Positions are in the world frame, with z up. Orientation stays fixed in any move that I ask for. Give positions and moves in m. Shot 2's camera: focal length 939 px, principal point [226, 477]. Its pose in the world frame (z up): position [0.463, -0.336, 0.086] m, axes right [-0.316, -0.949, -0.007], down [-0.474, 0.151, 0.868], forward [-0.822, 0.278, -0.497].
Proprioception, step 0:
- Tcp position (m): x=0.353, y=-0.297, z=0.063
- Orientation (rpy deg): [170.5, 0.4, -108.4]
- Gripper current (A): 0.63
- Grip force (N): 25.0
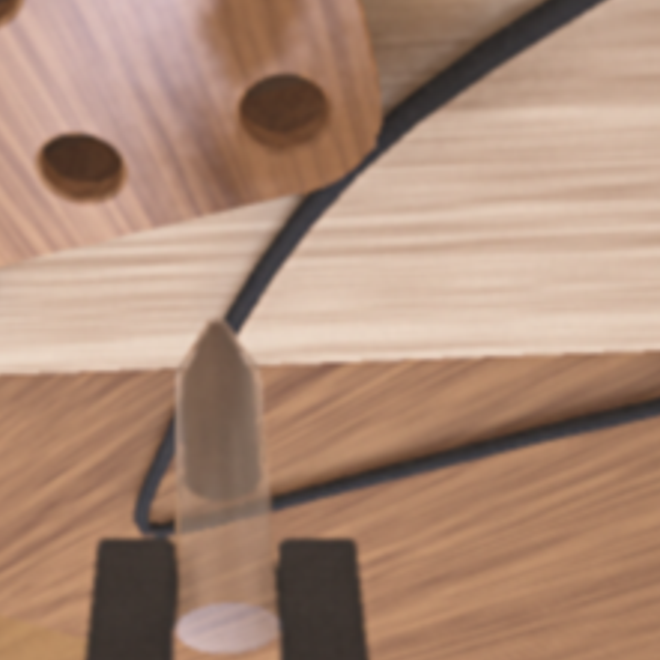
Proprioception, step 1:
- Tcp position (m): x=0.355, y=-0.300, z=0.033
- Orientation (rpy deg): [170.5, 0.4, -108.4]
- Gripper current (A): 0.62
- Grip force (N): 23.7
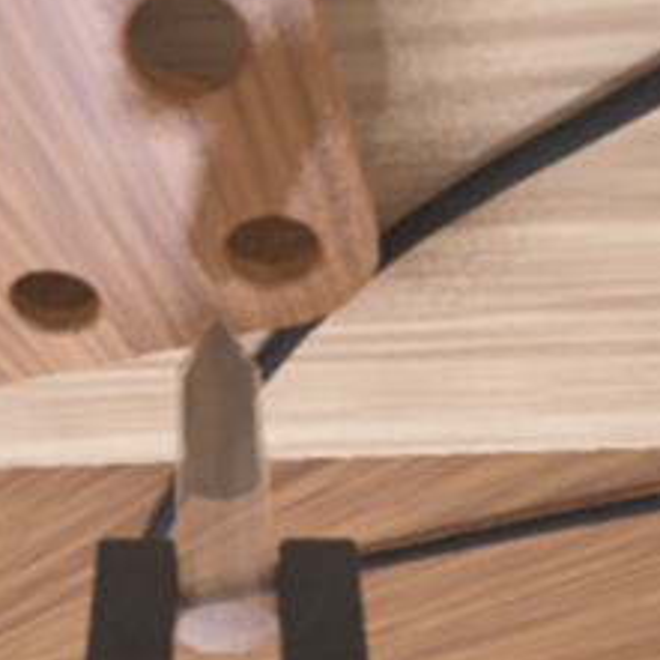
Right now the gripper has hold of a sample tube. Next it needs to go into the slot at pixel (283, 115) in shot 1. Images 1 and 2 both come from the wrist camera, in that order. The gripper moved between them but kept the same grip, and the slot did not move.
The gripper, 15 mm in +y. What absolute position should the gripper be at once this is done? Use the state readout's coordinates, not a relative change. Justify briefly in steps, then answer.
Now at x=0.355, y=-0.300, z=0.033
Move by x=0.000, y=0.015, z=0.000
x: 0.355 + 0.000 = 0.355
y: -0.300 + 0.015 = -0.285
z: 0.033 + 0.000 = 0.033
Answer: x=0.355, y=-0.285, z=0.033
